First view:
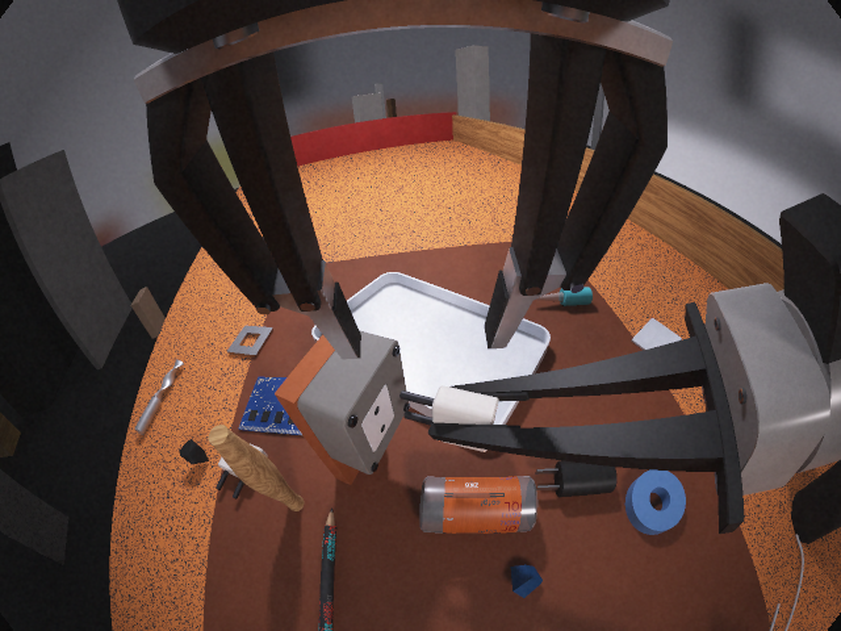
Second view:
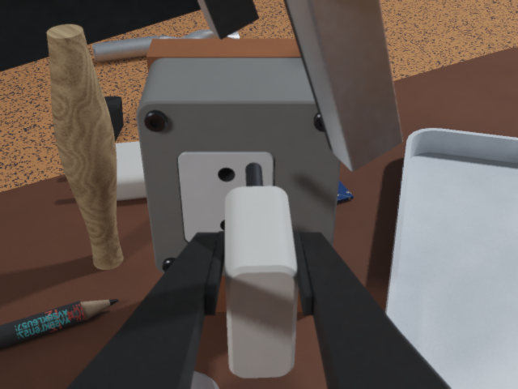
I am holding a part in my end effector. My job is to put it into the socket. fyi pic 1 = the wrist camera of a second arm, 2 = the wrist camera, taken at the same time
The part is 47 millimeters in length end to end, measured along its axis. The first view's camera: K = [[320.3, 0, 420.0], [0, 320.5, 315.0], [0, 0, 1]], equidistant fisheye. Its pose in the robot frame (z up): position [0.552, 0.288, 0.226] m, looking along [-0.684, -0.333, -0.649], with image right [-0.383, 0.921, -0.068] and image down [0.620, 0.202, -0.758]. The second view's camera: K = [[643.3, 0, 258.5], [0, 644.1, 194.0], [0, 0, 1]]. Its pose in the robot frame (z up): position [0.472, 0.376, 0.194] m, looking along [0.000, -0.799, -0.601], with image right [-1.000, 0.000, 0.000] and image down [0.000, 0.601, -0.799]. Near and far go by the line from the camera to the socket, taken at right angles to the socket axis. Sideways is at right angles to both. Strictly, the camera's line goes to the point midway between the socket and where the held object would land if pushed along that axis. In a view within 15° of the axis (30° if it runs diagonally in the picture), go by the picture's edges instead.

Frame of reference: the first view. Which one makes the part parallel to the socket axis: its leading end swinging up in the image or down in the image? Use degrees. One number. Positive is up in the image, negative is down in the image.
2
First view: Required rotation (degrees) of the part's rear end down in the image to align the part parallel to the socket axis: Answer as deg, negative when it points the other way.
2
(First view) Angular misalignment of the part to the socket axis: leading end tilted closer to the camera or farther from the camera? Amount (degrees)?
1° closer
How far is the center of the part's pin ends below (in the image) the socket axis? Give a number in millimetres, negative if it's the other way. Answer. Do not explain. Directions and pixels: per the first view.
-11.7
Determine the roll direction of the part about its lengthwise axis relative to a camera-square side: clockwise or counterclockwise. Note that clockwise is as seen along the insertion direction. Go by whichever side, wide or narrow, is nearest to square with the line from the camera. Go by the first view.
clockwise
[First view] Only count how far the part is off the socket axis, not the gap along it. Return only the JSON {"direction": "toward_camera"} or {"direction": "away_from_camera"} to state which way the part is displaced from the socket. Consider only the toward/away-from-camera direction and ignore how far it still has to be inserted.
{"direction": "toward_camera"}
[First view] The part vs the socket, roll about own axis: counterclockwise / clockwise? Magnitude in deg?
0°
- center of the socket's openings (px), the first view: (380, 419)
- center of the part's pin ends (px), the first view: (403, 404)
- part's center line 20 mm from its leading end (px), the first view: (439, 414)
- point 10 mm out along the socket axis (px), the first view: (396, 425)
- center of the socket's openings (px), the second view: (227, 200)
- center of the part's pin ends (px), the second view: (253, 196)
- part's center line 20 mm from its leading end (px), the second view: (256, 245)
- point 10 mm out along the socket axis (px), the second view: (226, 222)
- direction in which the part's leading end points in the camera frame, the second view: [-0.04, -0.60, 0.80]
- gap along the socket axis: 11.4 mm
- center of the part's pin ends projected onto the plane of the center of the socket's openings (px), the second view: (253, 172)
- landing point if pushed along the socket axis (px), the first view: (383, 398)
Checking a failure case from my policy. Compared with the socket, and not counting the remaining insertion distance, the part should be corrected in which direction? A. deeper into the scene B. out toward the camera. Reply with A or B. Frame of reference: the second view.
A
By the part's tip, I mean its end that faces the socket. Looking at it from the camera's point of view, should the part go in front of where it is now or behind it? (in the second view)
behind
